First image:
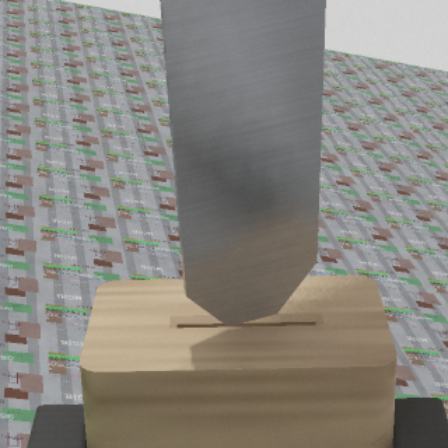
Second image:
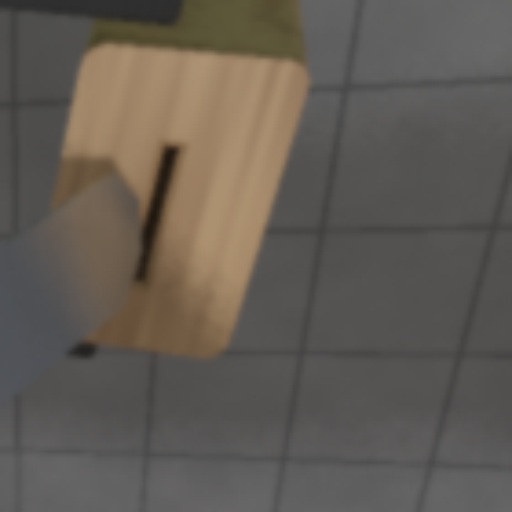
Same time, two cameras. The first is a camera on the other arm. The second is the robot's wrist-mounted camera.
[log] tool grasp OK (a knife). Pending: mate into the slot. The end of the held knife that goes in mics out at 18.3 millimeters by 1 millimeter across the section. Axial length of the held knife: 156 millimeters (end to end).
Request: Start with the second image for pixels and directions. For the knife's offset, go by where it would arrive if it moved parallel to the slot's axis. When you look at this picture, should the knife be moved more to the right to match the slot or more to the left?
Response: right
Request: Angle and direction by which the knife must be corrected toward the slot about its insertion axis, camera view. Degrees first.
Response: 19° clockwise
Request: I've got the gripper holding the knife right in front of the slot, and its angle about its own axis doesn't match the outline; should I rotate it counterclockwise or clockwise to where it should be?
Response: Rotate it 19° clockwise.
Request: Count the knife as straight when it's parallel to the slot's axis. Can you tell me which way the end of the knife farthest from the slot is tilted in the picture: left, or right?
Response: Left
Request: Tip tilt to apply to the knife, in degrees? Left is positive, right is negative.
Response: +19°
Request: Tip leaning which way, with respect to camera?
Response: Away from the camera.
